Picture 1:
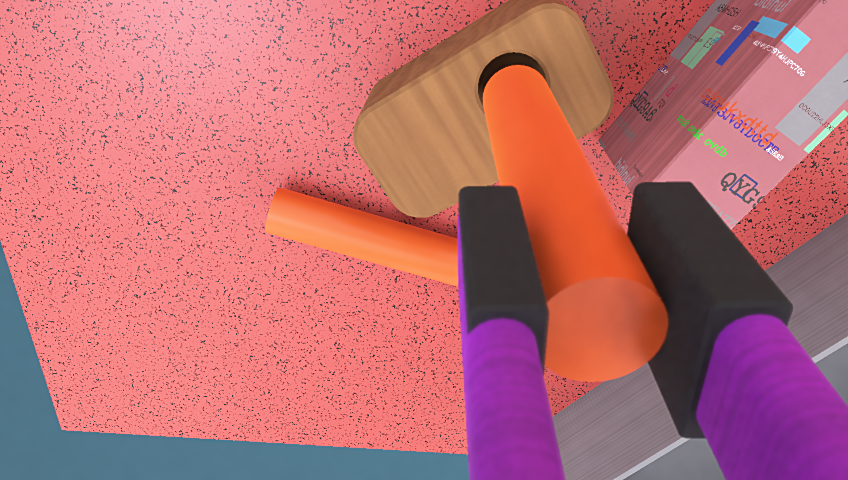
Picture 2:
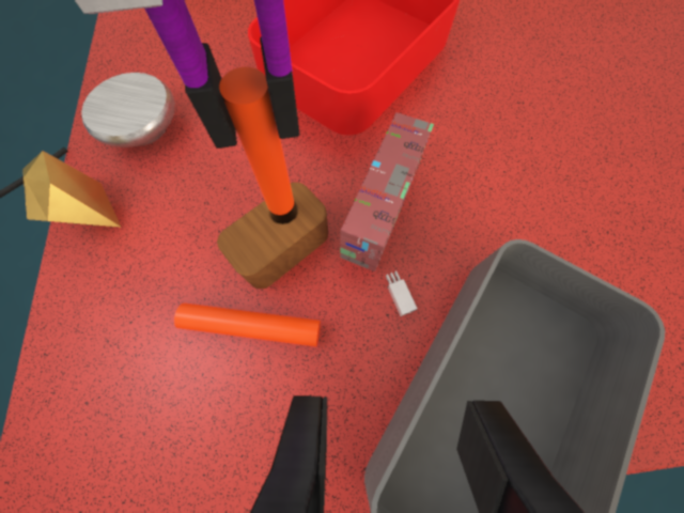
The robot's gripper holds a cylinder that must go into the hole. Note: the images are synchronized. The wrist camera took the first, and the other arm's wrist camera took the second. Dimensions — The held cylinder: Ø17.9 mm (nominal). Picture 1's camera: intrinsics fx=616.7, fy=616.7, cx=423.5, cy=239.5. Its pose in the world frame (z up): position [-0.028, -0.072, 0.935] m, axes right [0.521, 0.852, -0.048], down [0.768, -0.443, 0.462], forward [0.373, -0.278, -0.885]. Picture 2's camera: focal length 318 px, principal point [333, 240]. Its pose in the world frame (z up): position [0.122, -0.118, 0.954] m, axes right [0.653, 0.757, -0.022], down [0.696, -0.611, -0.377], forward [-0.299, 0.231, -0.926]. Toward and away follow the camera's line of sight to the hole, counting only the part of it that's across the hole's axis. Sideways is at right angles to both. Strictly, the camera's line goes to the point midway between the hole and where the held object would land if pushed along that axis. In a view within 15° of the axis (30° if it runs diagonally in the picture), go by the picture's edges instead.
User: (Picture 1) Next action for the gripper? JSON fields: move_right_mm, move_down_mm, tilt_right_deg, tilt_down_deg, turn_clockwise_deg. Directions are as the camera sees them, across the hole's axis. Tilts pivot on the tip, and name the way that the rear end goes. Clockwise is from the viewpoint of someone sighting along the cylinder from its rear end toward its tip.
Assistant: {"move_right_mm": 0.0, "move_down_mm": 0.2, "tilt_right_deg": -2, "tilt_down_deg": -3, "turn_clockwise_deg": 0}
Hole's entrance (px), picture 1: [512, 88]
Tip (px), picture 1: [515, 98]
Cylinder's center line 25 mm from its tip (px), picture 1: [527, 131]
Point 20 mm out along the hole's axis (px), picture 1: [518, 106]
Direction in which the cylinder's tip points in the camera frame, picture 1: [0.01, -0.51, 0.86]
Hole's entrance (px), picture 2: [283, 210]
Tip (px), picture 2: [280, 202]
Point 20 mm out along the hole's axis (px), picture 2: [278, 196]
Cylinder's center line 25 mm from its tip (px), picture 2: [274, 183]
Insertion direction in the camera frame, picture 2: [0.02, 0.38, 0.93]
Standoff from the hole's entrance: 11.8 mm
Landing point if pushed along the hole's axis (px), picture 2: [283, 210]
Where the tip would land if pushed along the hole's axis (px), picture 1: [512, 87]
